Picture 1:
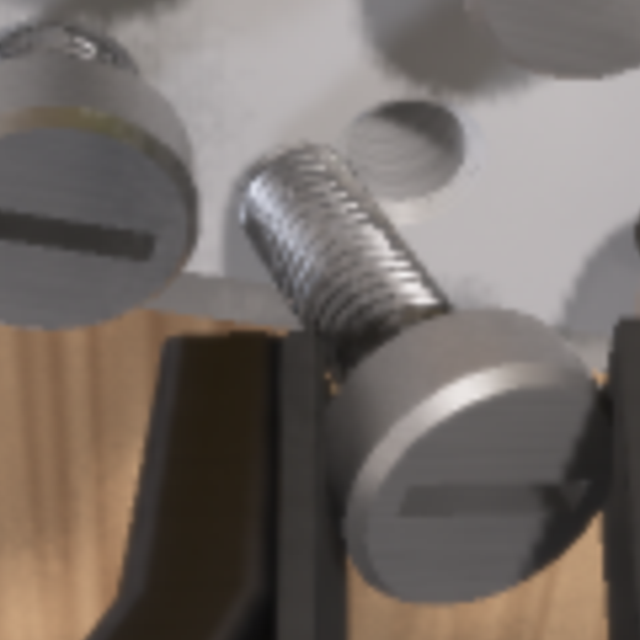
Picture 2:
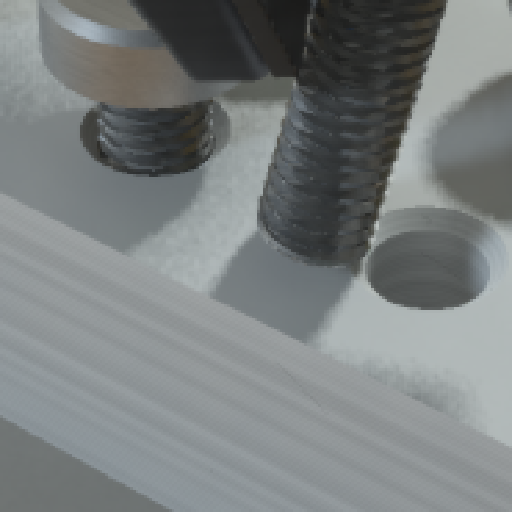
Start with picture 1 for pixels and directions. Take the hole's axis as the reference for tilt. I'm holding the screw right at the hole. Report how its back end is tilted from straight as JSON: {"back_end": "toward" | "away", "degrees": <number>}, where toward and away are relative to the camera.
{"back_end": "toward", "degrees": 3.4}
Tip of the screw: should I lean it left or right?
Right.
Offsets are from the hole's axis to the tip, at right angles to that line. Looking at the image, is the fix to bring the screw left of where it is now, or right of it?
The fix is to bring it right.
